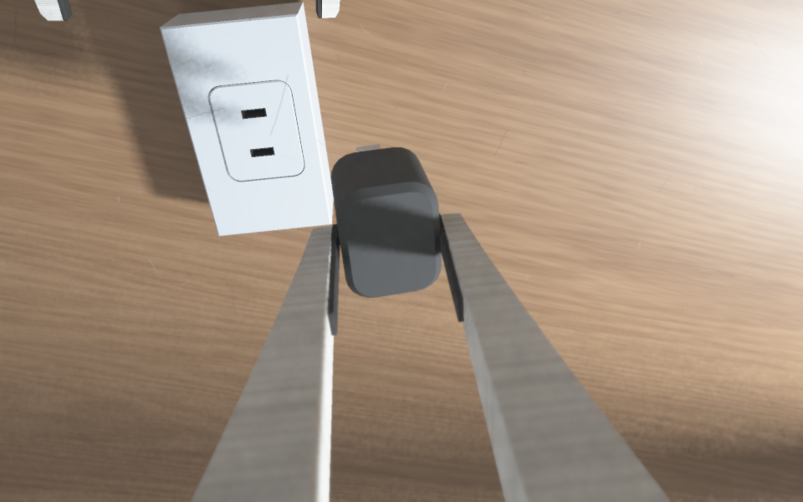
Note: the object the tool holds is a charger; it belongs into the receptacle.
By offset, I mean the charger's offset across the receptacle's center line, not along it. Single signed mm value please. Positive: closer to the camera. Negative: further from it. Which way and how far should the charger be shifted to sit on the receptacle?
-8

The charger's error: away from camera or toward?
Toward the camera.

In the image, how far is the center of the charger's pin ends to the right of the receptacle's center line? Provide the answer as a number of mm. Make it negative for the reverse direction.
33

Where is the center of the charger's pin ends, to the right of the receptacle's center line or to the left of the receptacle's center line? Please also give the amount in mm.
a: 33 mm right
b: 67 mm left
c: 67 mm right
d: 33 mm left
a

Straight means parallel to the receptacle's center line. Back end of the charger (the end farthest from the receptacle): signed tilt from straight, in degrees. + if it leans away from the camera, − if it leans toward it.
-2°

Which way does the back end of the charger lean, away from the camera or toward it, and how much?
Toward the camera, 2 degrees.

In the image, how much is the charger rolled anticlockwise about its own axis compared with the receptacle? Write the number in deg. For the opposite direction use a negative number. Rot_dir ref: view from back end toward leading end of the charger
0

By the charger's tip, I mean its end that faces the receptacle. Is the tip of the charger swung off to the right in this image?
No.

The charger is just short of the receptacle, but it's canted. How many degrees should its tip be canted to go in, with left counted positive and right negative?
-5°
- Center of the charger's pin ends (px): (370, 170)
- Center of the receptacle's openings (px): (258, 133)
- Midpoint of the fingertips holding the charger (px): (387, 228)
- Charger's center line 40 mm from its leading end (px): (391, 243)
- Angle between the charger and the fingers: 5°
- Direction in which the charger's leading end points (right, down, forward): [-0.15, -0.51, 0.85]
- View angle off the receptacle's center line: 22°
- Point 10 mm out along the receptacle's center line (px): (253, 144)
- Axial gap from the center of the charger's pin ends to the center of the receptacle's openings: 32 mm
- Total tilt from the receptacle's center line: 5°
